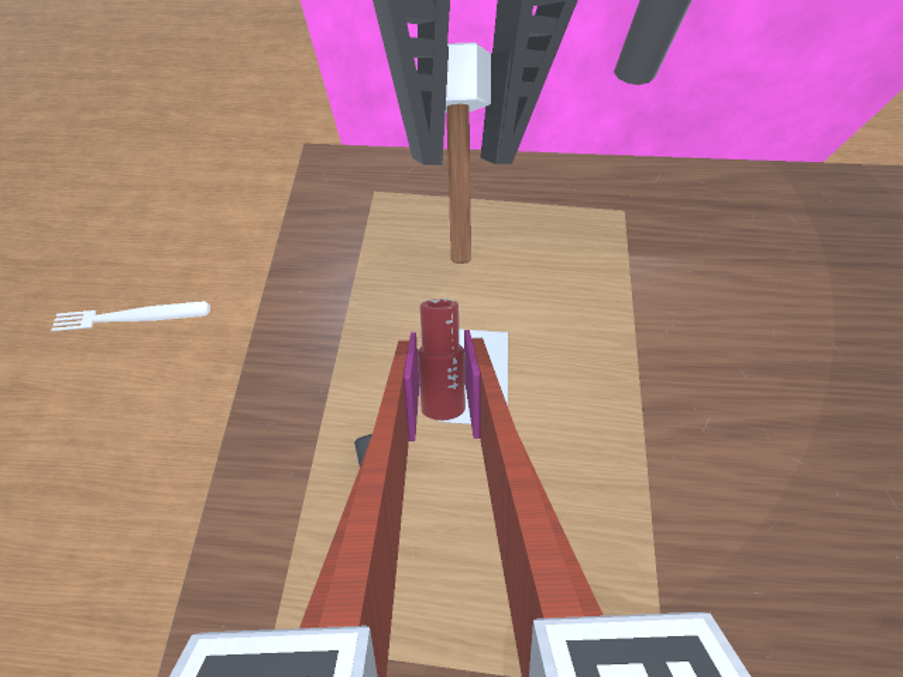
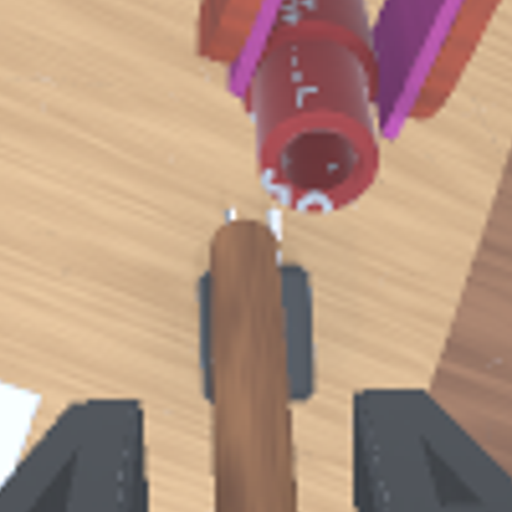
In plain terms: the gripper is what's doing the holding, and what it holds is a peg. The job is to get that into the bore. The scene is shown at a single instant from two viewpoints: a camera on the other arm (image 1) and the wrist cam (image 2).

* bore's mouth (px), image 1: (439, 303)
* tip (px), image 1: (461, 262)
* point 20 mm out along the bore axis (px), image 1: (436, 234)
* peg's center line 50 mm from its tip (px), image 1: (456, 61)
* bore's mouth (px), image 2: (318, 165)
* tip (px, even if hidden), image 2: (244, 240)
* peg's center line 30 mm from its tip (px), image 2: (255, 495)
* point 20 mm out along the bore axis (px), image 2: (335, 298)
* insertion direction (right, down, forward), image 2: [-0.01, -0.63, 0.77]
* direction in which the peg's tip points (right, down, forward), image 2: [-0.01, -0.64, 0.77]
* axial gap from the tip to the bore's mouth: 11.6 mm
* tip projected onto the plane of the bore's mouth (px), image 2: (241, 167)
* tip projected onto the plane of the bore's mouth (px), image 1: (461, 300)

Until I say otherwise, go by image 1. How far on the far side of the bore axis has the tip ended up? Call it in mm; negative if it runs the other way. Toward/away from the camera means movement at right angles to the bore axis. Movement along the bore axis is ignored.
2.8

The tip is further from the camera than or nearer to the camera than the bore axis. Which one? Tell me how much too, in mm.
further, 2.8 mm
